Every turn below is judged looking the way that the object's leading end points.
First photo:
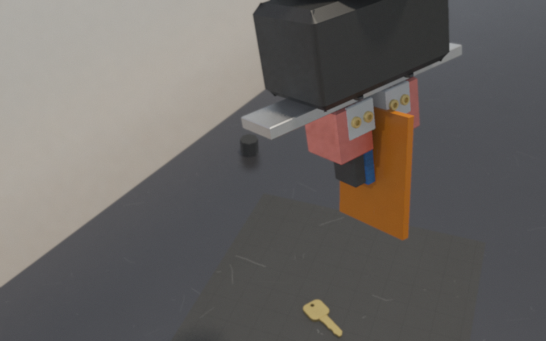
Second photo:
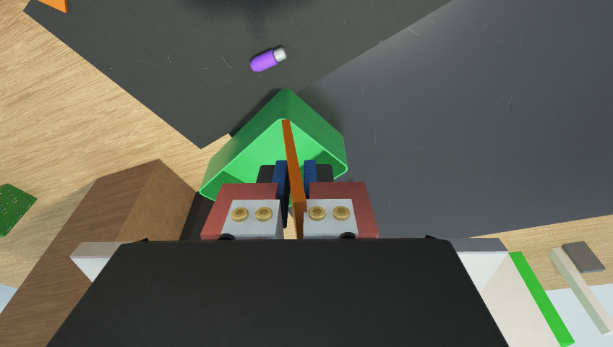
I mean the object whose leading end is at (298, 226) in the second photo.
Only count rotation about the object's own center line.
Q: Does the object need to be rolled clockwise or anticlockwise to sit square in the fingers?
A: Clockwise
